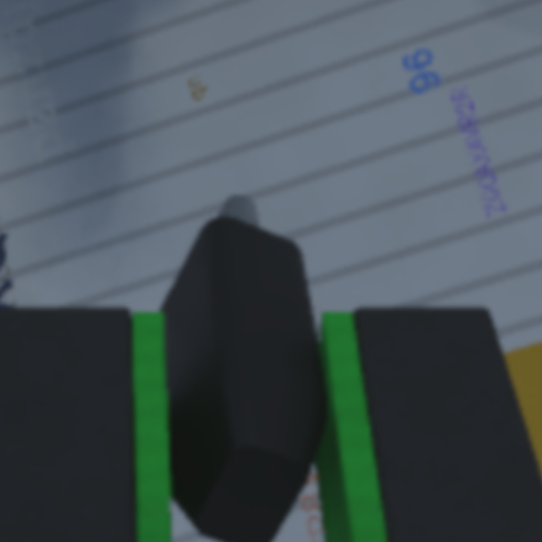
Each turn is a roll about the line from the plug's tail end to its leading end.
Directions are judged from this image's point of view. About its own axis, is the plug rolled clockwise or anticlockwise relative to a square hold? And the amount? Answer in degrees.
23° clockwise
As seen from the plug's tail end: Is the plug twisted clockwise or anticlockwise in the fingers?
Clockwise
